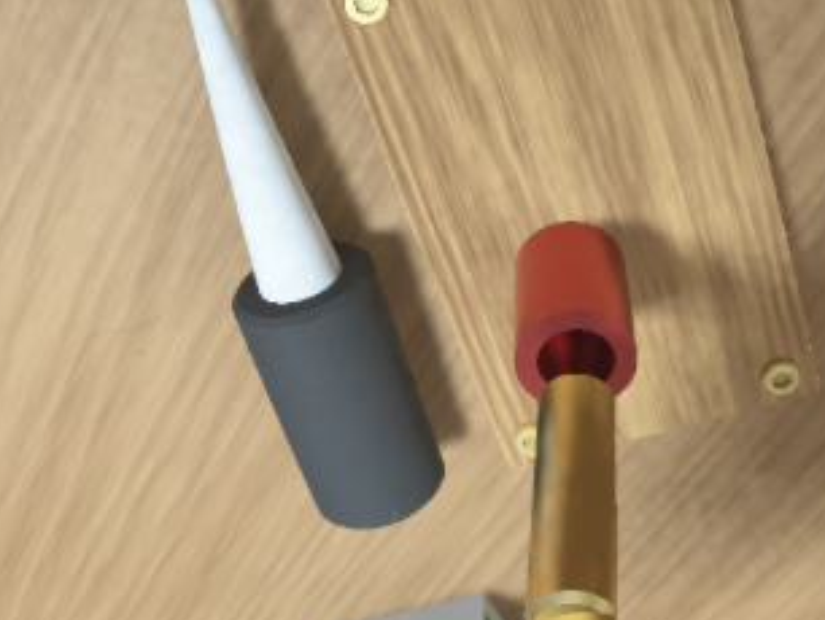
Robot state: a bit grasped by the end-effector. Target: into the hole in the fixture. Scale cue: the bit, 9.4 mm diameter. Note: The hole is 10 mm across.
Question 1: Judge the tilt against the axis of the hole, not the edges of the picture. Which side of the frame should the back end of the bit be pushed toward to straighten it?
Right
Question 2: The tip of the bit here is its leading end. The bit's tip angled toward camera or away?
toward
